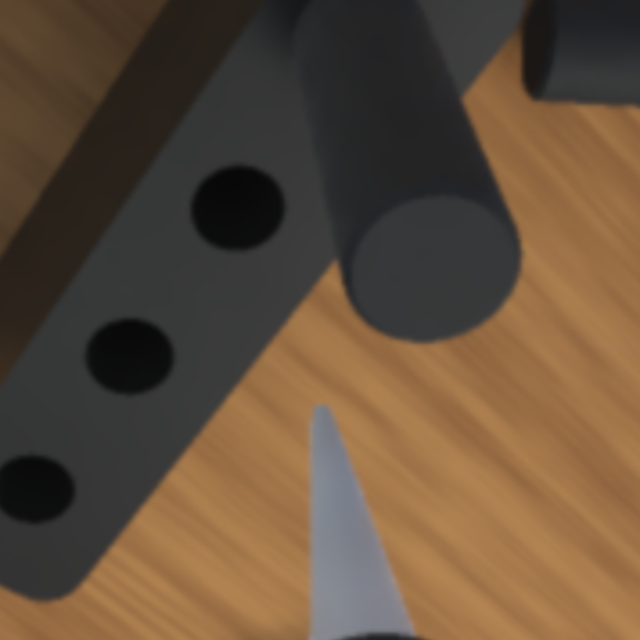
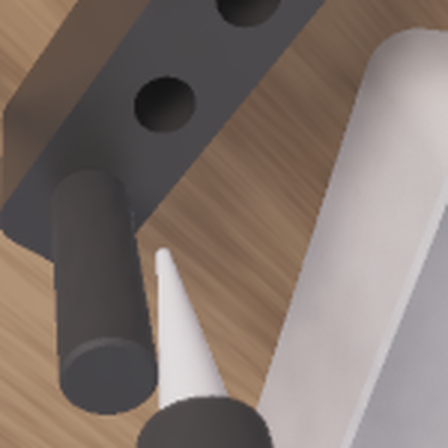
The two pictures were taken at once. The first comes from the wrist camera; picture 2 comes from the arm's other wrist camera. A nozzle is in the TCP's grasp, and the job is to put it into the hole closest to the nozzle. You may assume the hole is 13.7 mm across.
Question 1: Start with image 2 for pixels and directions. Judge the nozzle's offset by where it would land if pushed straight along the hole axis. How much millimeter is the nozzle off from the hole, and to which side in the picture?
6.8 mm to the left
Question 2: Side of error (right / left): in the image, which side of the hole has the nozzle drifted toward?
Left
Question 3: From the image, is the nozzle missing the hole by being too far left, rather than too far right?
Yes
